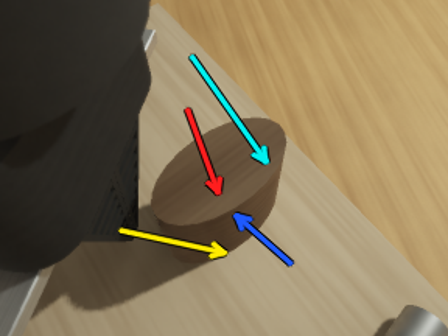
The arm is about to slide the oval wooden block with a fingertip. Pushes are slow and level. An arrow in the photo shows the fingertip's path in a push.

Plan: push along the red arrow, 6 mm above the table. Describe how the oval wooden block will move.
It slides along with almost no turn.
